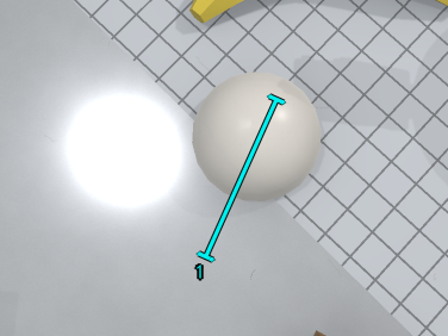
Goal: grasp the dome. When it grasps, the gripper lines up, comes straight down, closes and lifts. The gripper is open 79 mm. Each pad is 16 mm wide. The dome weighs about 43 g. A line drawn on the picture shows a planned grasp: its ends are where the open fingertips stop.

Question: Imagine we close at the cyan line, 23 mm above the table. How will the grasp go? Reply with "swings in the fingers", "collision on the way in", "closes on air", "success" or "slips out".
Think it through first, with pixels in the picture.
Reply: Open fingertips: (205, 256) and (276, 99)
Way in: a finger hits the dome at (275, 95).
Answer: collision on the way in
